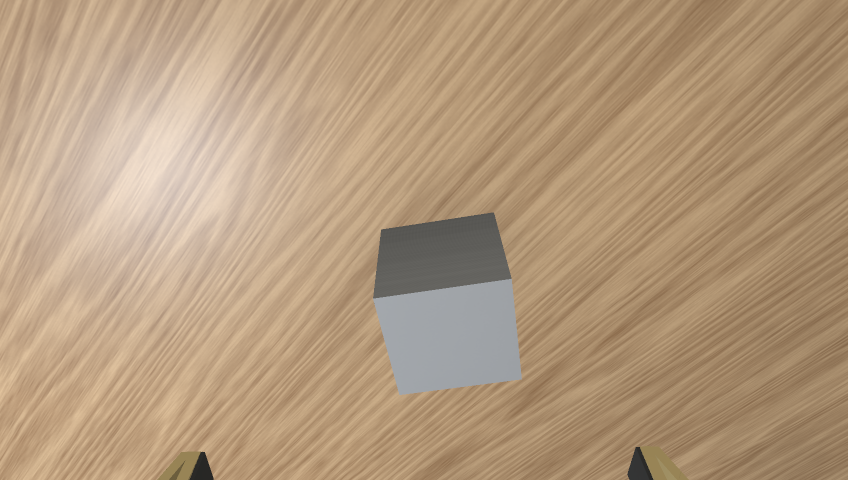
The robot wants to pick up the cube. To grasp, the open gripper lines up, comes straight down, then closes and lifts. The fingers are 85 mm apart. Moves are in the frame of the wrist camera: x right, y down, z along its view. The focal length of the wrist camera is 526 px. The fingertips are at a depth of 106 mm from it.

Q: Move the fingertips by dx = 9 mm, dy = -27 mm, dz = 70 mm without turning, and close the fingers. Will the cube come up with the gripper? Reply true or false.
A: true

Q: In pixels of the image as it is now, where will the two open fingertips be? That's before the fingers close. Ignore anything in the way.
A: (322, 295) and (575, 293)

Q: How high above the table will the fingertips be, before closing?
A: 9 mm

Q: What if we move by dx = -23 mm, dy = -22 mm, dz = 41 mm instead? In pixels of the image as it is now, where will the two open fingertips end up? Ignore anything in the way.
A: (187, 325) and (491, 322)
